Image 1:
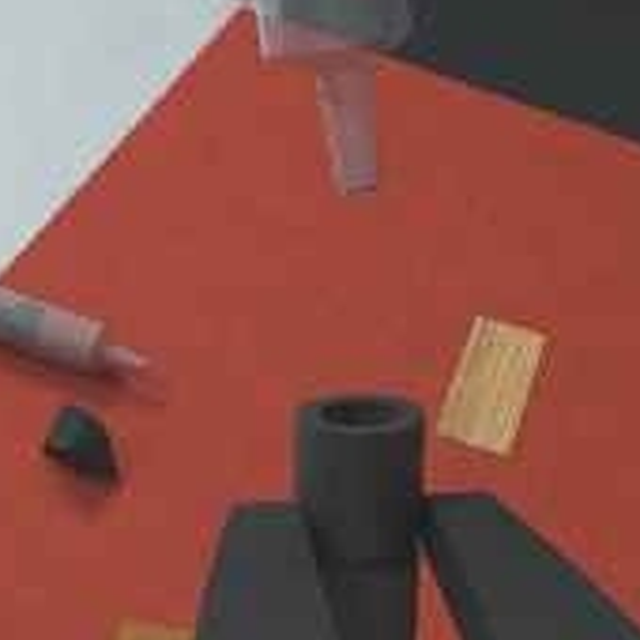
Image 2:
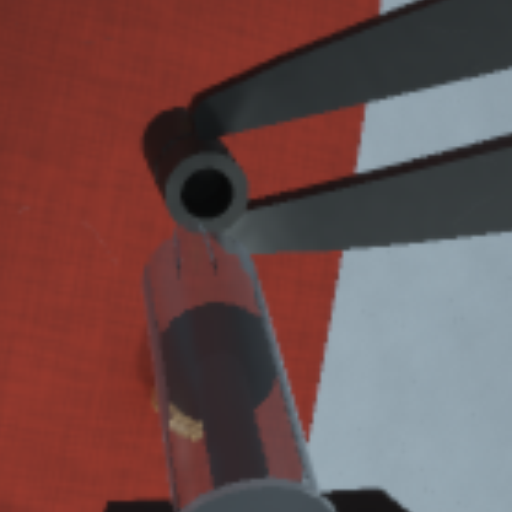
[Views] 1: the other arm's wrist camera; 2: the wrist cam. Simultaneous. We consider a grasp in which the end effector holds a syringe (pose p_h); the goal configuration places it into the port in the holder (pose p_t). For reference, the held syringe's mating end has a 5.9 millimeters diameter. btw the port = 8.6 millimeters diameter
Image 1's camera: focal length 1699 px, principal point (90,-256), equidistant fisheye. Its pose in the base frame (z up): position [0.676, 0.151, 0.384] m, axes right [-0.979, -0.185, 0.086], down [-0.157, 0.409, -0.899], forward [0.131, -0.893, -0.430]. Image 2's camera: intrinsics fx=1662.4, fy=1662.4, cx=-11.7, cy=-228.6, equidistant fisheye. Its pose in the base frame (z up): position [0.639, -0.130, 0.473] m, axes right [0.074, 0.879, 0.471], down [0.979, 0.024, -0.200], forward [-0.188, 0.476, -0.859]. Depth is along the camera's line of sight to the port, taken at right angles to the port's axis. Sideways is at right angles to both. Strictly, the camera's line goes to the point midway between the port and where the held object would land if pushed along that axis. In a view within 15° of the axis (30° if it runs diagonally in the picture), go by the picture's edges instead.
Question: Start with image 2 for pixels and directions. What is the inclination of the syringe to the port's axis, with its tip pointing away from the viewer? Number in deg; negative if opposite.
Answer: -8
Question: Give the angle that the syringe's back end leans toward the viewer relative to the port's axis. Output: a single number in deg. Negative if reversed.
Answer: -8
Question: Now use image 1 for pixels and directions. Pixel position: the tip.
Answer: (361,189)
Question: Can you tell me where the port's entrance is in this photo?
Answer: (360,413)
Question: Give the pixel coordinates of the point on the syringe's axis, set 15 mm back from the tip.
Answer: (339,52)
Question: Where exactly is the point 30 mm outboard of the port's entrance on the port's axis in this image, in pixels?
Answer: (364,135)
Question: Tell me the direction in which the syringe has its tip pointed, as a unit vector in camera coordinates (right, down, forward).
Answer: [0.16, 0.98, -0.13]
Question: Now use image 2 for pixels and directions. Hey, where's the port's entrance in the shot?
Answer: (207,193)
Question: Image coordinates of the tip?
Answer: (188,234)
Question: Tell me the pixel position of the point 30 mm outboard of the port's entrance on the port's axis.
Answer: (234,242)
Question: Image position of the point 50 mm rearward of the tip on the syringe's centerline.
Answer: (225,403)
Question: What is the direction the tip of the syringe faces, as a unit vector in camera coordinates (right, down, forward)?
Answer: [0.02, -0.15, 0.99]
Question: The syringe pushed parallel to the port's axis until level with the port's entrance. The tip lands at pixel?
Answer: (171,197)
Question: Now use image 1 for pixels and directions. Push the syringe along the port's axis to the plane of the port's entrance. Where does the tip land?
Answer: (358,396)
